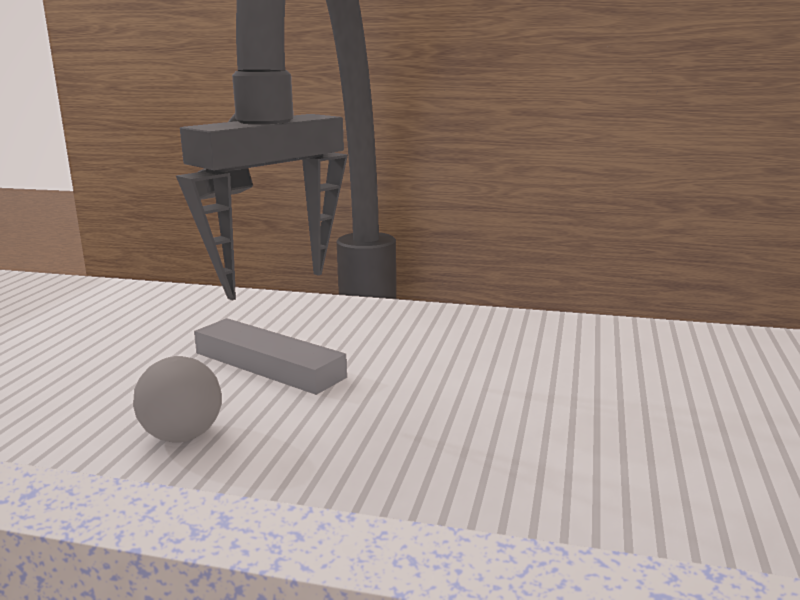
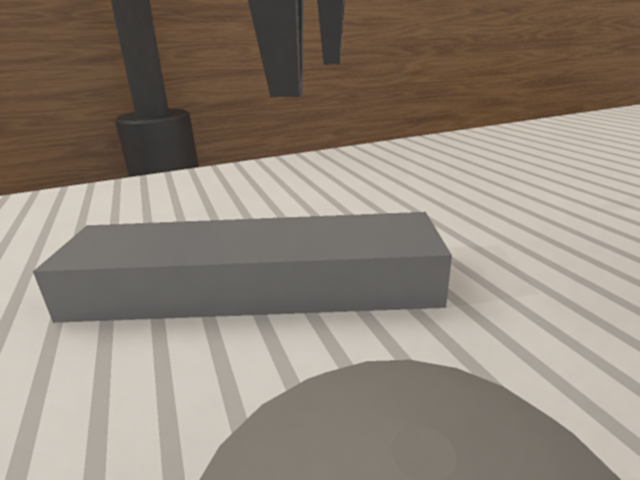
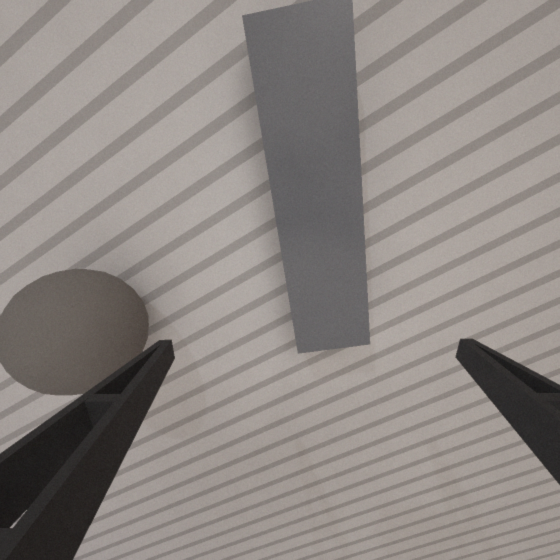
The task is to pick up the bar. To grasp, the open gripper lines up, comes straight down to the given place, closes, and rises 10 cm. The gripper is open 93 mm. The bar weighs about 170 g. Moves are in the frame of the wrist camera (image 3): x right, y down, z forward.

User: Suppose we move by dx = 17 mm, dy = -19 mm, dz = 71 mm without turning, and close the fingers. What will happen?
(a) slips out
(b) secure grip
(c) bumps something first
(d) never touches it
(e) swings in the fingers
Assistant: b

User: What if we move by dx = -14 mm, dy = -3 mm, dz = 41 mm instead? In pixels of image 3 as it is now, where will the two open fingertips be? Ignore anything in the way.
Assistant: (176, 321) and (372, 320)

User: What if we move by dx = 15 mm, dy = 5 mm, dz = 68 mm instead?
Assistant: (244, 328) and (407, 327)
